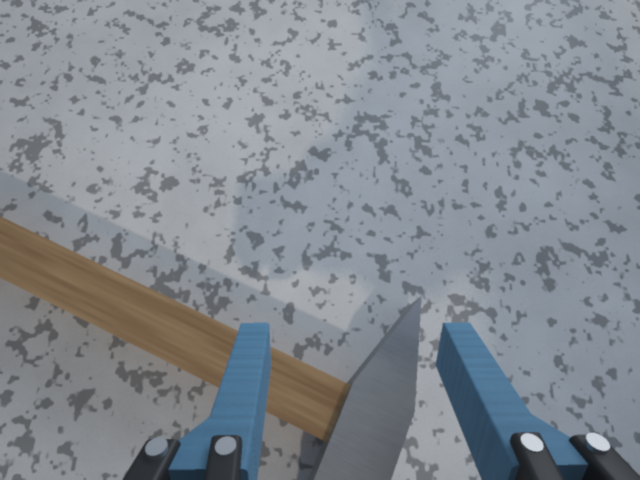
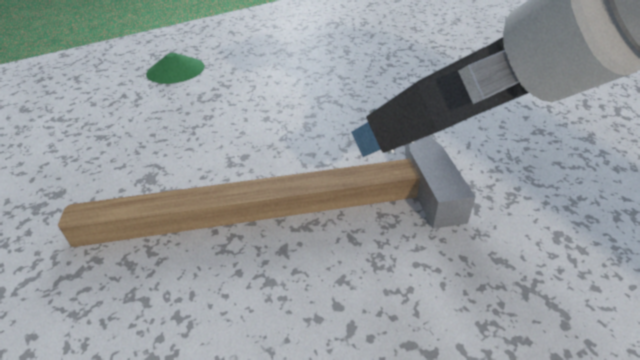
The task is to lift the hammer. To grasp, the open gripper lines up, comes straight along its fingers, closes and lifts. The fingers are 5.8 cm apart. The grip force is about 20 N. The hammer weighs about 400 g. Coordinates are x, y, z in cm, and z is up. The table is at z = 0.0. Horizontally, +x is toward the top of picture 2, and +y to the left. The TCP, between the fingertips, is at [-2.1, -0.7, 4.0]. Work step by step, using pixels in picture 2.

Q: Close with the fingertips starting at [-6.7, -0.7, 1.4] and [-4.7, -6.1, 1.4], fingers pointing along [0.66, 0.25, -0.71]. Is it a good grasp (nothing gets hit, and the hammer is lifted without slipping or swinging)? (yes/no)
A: Open fingertips: [405, 197] and [479, 174]
Their height above the table: 1.4 cm
Way in: clear.
The fingers overlap it by 2.4 cm from their tips.
Width at the pads: 2.8 cm
Once gripped, the pads press on it head-on.
Weight: about 400 g
Center of mass: [406, 178]
The pads can hold that.
Answer: yes
